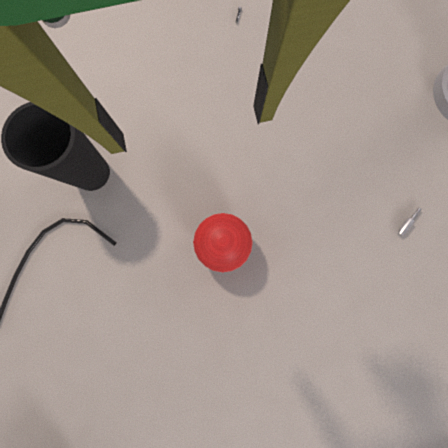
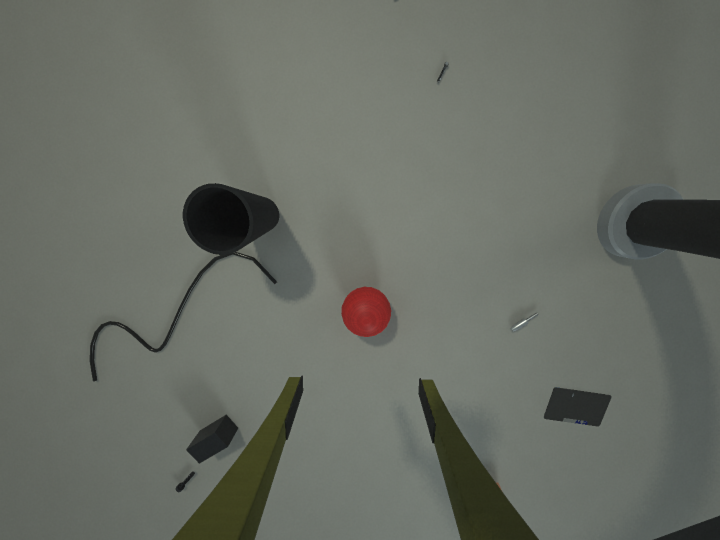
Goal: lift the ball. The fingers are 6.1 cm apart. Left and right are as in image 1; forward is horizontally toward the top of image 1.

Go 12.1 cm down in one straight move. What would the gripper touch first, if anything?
Nothing
